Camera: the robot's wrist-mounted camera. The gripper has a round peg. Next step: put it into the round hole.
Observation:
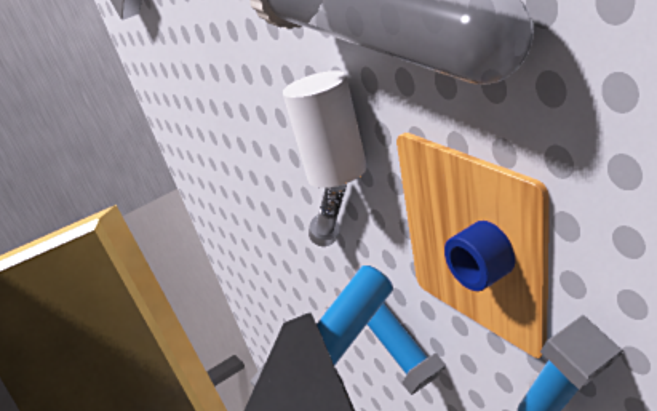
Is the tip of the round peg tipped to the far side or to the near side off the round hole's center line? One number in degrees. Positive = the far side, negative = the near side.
-8
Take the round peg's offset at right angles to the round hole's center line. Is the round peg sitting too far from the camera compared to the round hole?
Yes
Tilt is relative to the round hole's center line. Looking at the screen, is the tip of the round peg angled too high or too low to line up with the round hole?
Too high
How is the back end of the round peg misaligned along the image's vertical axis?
Tilted down
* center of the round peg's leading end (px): (379, 276)
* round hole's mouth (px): (464, 265)
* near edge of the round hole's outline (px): (475, 259)
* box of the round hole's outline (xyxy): [449, 246, 480, 283]
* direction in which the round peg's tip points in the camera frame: [0.61, -0.77, 0.18]
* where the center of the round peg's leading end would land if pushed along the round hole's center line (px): (440, 238)
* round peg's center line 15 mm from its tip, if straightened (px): (336, 302)
